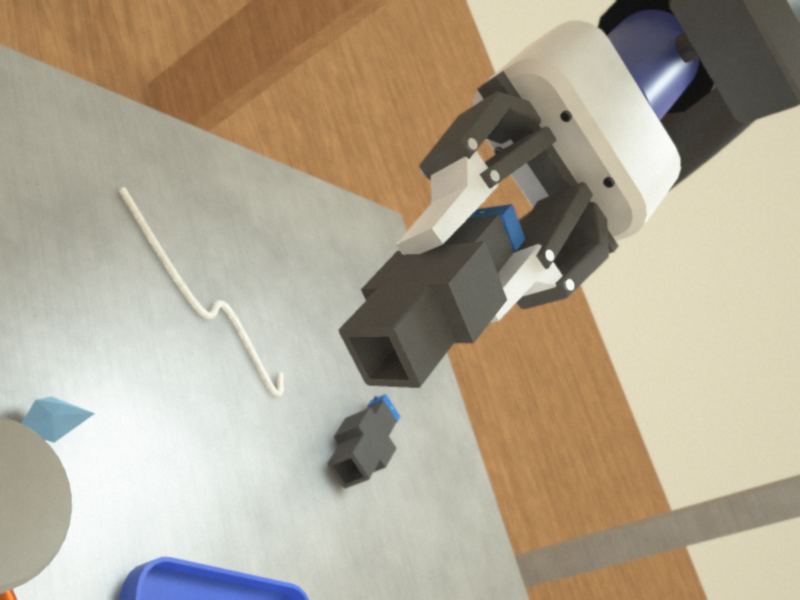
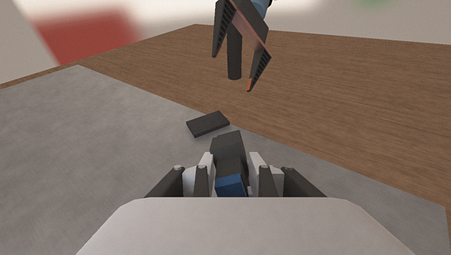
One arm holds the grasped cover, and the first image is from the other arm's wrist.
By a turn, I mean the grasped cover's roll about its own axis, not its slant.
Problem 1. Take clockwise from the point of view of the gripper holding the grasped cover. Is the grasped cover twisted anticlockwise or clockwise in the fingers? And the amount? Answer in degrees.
16 degrees anticlockwise
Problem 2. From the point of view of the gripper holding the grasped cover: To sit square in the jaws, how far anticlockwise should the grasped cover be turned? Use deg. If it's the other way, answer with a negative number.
-16
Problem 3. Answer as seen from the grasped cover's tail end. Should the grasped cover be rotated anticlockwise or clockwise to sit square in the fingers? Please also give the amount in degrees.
16 degrees clockwise
